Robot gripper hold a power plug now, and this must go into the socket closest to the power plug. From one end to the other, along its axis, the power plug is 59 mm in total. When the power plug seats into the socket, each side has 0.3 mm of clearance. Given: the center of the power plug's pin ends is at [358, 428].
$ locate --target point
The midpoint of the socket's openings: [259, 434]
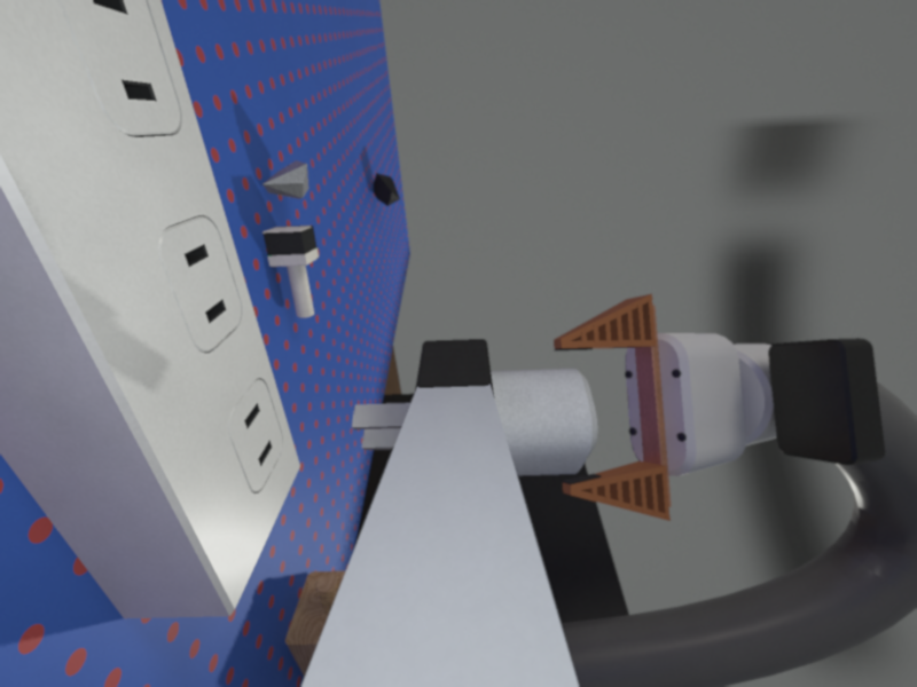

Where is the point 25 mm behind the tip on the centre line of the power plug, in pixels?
[452, 425]
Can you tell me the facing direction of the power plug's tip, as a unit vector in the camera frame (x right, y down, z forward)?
[-1.00, 0.03, -0.01]
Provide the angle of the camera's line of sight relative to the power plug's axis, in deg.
77°
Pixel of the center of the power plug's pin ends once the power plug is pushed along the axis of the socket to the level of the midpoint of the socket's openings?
[261, 431]
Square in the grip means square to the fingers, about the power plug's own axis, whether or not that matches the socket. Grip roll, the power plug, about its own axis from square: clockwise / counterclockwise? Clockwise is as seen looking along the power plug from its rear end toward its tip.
Counterclockwise
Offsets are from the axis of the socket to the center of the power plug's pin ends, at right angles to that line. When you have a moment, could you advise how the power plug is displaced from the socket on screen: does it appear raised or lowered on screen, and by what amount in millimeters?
Raised, 0.9 mm
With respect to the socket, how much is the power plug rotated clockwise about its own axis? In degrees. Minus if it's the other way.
-25
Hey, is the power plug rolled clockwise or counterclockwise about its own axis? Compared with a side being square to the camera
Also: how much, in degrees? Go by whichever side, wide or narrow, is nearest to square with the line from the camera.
Clockwise, 26°
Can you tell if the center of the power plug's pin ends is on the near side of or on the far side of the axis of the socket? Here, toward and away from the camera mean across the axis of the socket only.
Far side
